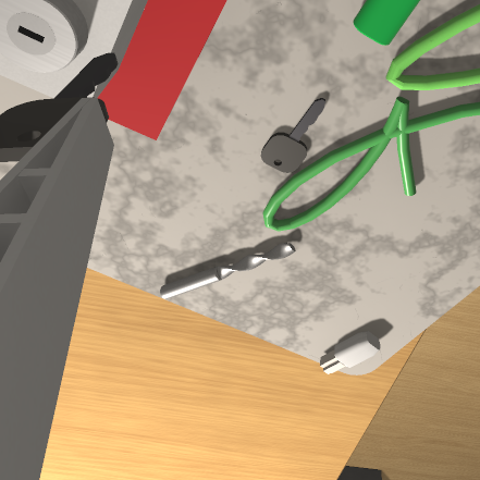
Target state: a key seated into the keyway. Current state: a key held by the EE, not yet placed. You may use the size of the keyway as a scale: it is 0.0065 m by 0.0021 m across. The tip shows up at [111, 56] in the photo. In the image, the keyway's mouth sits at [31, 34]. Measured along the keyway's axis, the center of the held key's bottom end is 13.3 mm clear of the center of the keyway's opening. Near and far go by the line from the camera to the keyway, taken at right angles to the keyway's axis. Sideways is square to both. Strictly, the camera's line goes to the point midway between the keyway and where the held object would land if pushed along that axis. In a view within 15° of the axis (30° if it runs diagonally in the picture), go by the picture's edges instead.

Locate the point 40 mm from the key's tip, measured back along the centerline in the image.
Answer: [39, 134]
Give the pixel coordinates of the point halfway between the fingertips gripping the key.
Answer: [38, 124]
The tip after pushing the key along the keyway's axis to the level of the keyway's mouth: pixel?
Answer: [128, 35]
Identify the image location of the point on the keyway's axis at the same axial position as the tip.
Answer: [6, 55]
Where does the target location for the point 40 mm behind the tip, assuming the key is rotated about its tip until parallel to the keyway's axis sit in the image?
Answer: [39, 145]
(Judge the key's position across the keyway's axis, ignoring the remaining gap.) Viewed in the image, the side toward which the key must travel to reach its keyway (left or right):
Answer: Left
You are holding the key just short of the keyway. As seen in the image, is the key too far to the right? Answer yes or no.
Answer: Yes
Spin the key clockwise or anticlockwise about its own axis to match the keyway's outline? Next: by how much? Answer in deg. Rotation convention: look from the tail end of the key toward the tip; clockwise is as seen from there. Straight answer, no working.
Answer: Clockwise, 34 deg
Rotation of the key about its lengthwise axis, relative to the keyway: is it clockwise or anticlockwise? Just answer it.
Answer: Anticlockwise
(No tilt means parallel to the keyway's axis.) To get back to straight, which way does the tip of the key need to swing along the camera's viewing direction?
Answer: Toward the camera
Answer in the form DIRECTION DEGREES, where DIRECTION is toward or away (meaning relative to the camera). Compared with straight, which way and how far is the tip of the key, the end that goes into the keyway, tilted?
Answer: away 3
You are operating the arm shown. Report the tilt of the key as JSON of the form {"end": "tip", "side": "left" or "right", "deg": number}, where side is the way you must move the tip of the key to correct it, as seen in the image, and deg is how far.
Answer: {"end": "tip", "side": "left", "deg": 2}
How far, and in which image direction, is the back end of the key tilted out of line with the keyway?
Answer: 2° to the left
